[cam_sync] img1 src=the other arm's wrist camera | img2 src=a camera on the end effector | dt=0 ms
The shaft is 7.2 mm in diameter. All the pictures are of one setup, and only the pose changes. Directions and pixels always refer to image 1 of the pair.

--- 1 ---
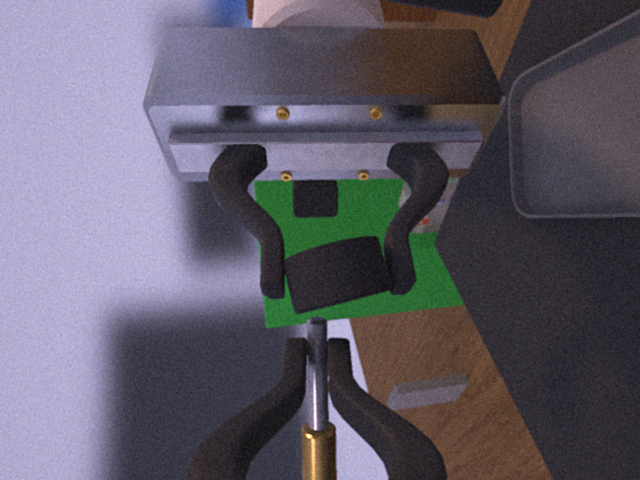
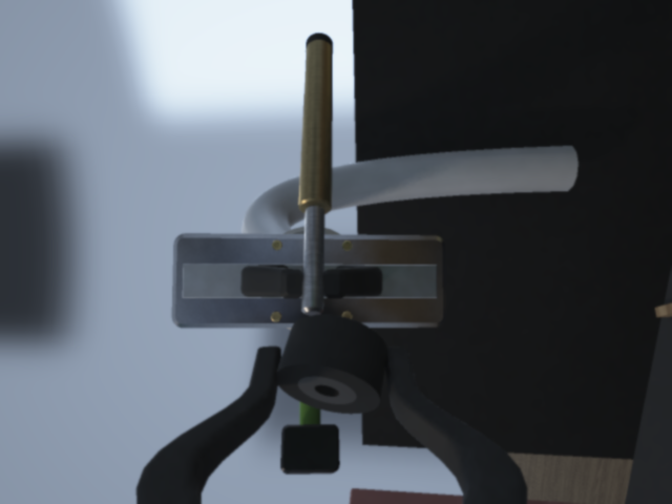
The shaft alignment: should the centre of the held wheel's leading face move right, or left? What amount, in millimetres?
9.2 mm left
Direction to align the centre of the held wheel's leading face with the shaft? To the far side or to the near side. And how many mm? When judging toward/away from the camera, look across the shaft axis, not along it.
6.9 mm to the far side
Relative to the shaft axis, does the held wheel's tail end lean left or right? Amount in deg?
14° left
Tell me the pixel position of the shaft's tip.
(316, 318)
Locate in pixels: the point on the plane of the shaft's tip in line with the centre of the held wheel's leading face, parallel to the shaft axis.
(344, 324)

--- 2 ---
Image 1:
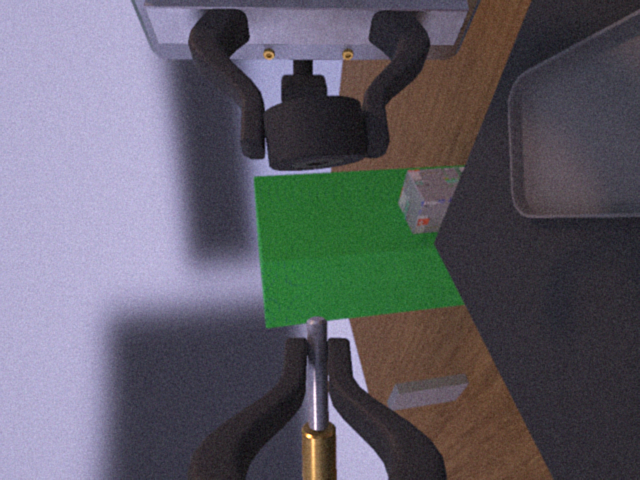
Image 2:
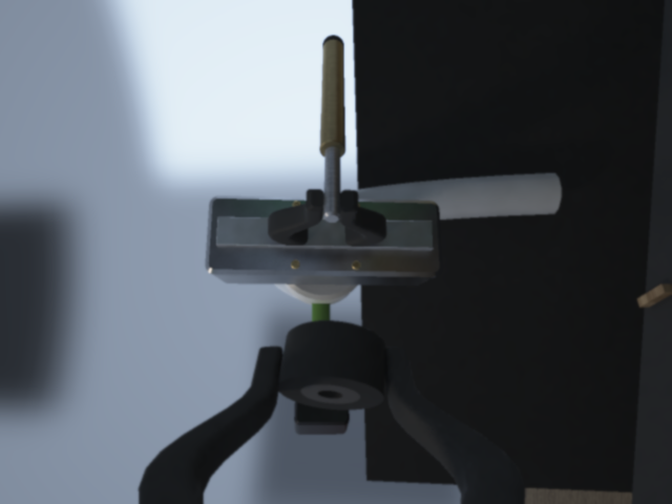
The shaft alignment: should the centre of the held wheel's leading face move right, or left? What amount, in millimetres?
1.4 mm left
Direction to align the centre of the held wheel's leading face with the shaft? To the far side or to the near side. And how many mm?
1.9 mm to the near side
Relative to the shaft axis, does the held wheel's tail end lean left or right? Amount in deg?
5° left
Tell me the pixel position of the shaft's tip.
(316, 318)
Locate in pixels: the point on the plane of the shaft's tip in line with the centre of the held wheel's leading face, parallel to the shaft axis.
(320, 317)

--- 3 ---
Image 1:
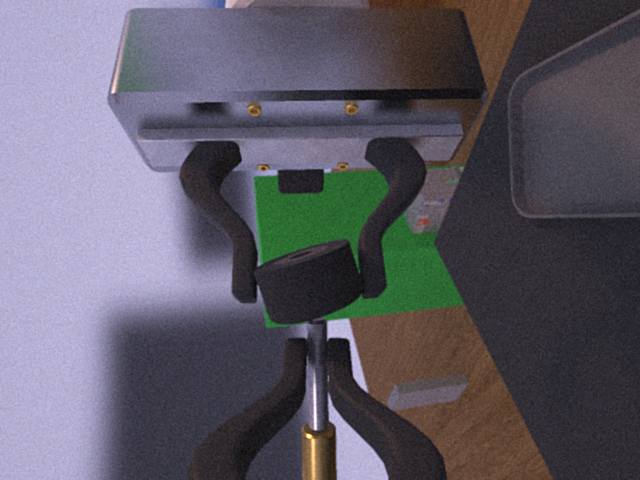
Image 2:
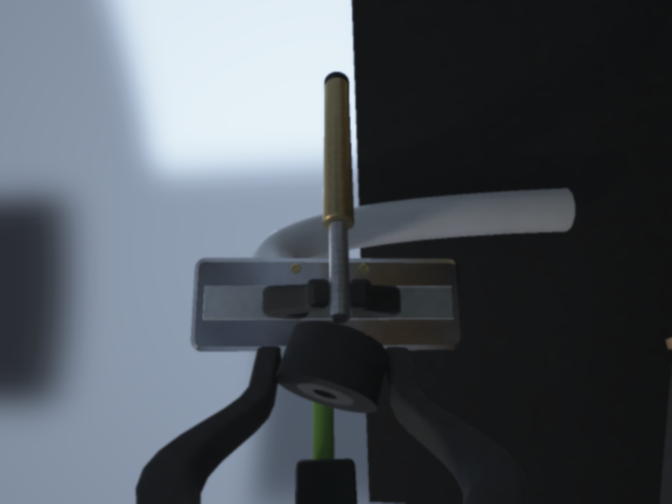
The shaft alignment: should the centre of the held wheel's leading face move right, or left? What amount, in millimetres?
0.2 mm left
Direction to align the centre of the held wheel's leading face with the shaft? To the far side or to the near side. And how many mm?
4.0 mm to the far side
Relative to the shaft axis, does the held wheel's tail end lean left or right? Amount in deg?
16° left
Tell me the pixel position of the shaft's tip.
(316, 318)
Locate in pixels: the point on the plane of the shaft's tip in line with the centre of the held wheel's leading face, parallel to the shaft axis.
(317, 322)

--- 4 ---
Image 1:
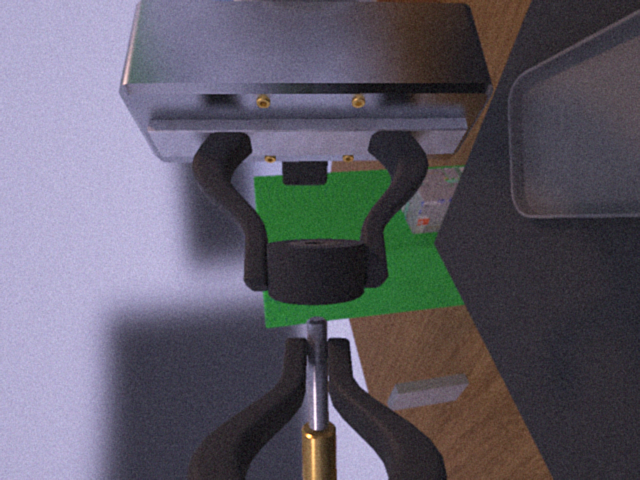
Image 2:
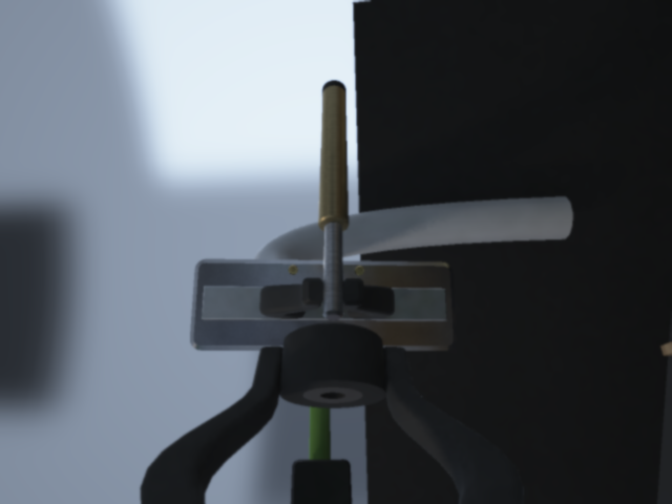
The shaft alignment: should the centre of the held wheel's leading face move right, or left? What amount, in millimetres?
0.0 mm
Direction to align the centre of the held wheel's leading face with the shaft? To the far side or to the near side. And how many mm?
0.0 mm
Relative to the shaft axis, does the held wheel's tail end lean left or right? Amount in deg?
0°
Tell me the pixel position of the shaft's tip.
(316, 318)
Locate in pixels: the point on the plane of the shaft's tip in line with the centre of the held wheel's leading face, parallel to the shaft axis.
(316, 318)

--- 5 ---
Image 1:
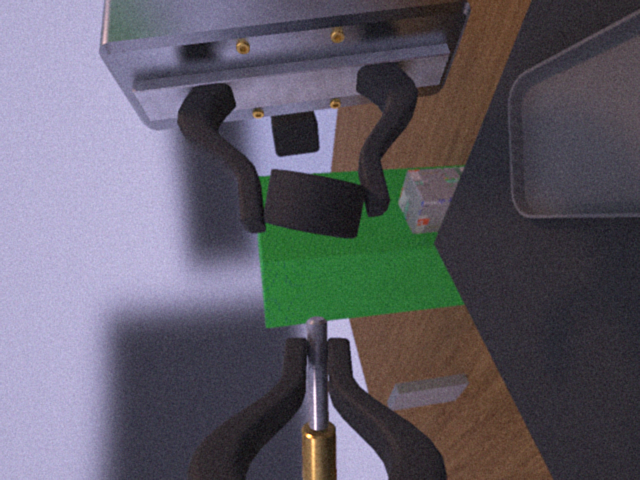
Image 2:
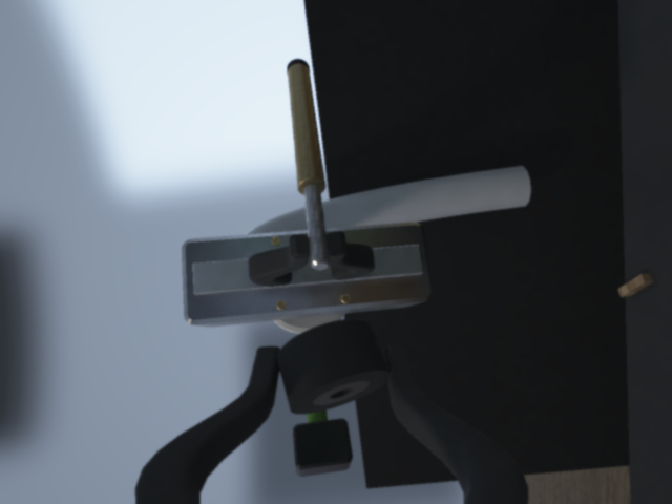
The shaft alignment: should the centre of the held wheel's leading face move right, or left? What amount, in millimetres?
1.9 mm right
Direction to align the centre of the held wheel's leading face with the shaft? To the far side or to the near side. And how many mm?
2.2 mm to the near side
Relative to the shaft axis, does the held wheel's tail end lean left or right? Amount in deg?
12° right
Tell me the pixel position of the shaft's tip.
(316, 318)
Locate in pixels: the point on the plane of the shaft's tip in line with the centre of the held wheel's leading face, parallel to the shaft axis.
(311, 317)

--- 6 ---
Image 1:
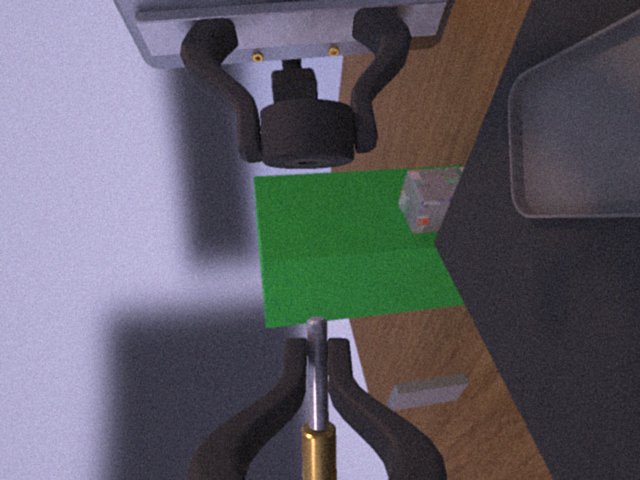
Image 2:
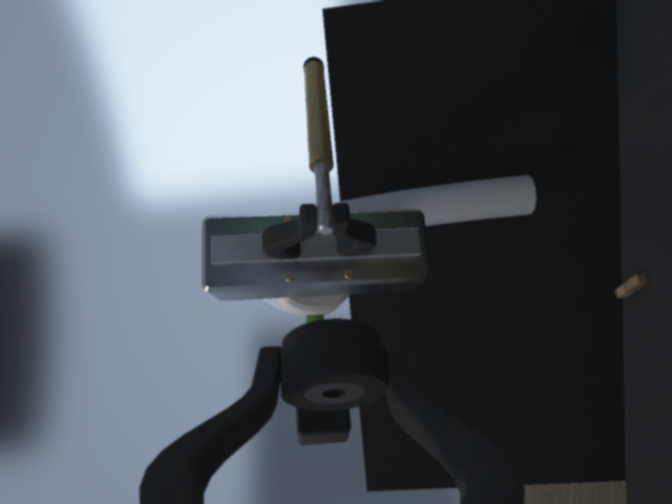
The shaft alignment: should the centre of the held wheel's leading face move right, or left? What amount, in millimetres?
1.9 mm right
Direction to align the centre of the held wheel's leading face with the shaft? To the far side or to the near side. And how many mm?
9.4 mm to the near side
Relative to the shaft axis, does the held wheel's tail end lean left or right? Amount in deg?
1° left
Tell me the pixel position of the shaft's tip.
(316, 318)
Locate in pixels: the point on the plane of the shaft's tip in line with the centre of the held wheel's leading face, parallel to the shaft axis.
(311, 311)
